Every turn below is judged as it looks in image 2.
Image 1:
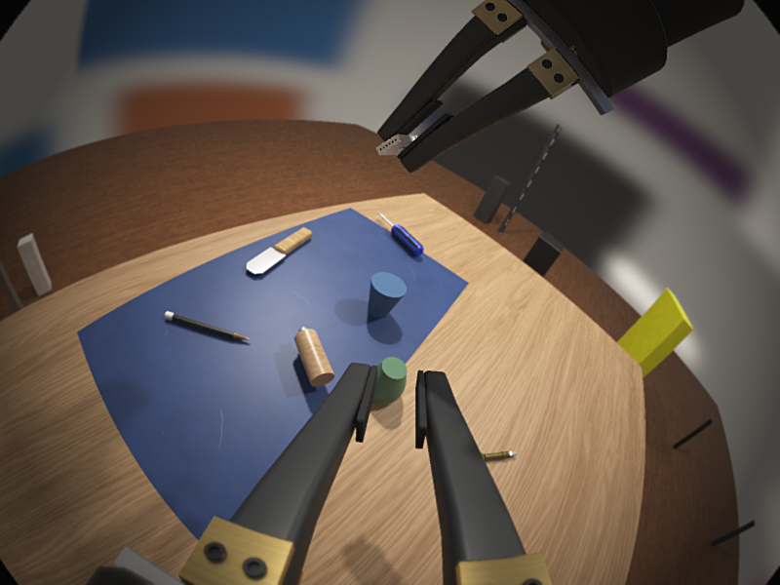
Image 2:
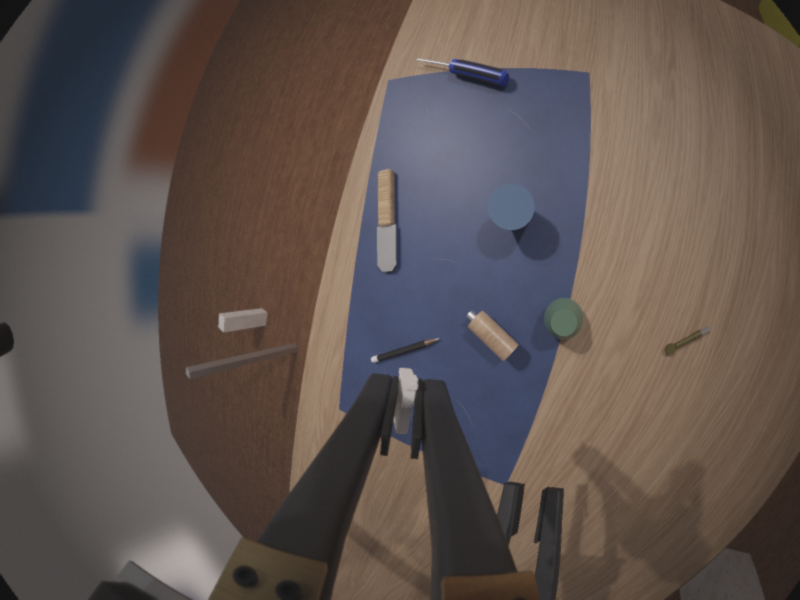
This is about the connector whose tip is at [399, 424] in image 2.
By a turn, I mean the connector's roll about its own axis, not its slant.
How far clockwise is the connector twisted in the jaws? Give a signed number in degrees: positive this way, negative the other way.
-10
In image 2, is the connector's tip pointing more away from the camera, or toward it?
away
